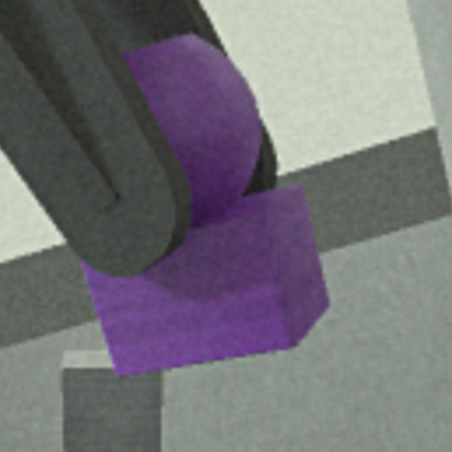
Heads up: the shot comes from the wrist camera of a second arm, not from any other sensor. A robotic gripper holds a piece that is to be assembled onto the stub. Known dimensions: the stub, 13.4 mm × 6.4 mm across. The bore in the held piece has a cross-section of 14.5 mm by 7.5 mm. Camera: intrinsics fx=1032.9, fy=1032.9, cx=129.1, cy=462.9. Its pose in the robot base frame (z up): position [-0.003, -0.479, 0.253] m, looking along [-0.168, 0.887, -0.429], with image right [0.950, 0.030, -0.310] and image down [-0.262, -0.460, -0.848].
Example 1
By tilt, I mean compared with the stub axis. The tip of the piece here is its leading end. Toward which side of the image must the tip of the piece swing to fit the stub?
Left

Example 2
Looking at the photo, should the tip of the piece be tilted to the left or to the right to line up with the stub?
To the left.

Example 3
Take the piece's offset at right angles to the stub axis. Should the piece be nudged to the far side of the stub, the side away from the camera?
Yes

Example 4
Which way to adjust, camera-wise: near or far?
Far.

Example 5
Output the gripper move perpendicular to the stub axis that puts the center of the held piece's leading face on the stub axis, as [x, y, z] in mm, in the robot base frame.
[-14.0, 4.3, 4.6]

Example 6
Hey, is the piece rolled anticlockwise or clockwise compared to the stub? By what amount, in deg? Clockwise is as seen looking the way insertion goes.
24.3° clockwise

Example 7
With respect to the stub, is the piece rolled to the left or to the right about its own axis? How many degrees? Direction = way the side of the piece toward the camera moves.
24.3° left

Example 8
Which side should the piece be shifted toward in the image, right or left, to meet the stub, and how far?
Left, 15 mm

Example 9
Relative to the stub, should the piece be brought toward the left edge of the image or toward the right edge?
It should be brought toward the left edge.

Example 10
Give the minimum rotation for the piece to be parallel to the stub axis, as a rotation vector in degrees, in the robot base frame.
[7, 17, -2]

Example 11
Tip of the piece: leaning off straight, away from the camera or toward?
Toward

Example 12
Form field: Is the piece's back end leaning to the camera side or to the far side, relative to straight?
The back end leans 7.3° to the far side.

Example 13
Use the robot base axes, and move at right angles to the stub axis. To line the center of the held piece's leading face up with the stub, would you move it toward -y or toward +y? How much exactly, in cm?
0.4 cm +y

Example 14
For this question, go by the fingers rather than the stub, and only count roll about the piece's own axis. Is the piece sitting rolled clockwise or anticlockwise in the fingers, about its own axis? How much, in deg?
7.4° anticlockwise

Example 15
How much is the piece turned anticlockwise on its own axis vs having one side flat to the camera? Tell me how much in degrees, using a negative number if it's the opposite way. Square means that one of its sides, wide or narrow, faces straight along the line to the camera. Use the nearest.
-22.9

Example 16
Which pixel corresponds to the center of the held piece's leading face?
[224, 341]

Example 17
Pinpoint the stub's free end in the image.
[112, 359]

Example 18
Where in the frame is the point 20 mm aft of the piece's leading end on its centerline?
[183, 188]

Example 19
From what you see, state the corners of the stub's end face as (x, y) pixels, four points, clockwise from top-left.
[63, 351], [160, 350], [162, 368], [61, 368]

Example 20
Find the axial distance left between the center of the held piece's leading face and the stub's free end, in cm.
0.4

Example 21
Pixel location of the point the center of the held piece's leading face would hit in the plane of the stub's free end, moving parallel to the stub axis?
[222, 373]
